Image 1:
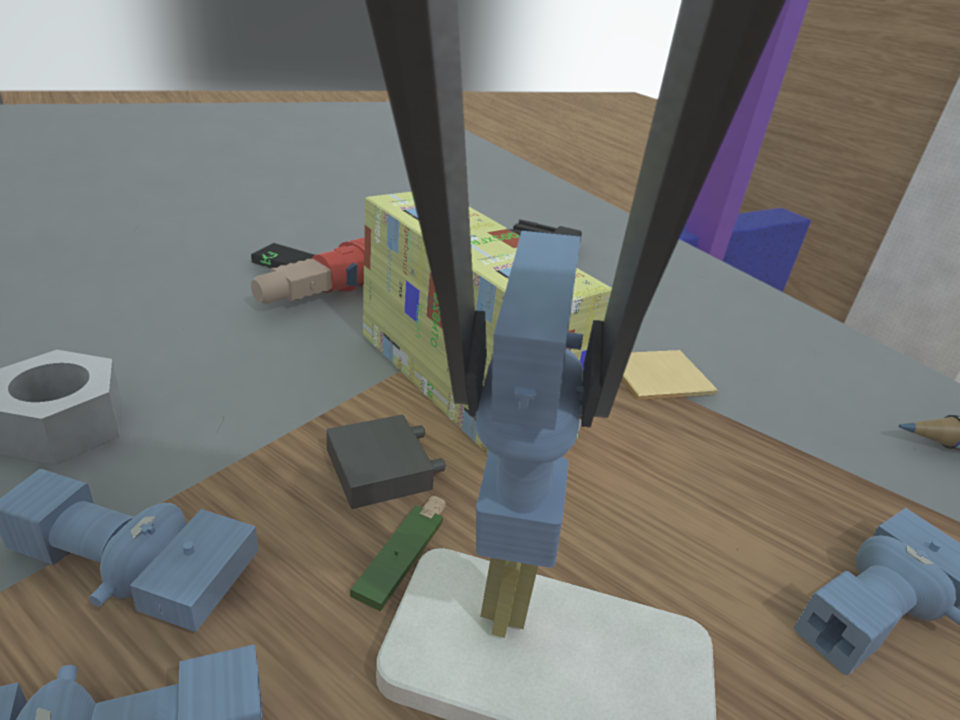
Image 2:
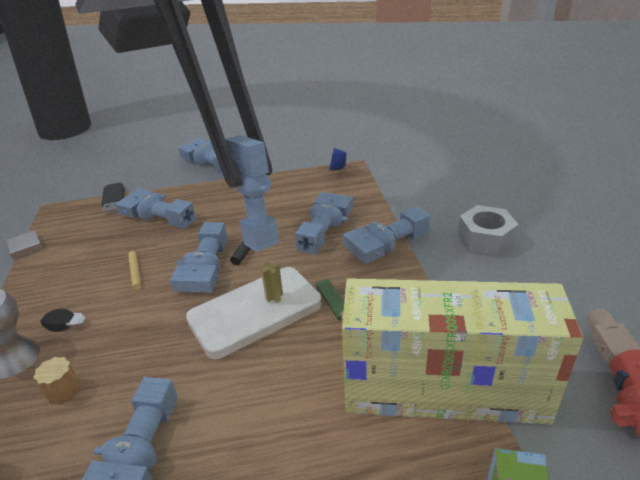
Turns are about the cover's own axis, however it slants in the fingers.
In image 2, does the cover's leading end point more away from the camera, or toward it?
Away

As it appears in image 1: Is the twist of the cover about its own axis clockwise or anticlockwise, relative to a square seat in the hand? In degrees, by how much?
Clockwise, 4 degrees

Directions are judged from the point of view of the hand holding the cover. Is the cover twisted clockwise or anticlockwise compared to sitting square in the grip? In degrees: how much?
Clockwise, 4 degrees

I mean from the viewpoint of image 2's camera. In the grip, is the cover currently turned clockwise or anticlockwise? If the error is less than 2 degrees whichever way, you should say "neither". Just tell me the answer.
Clockwise
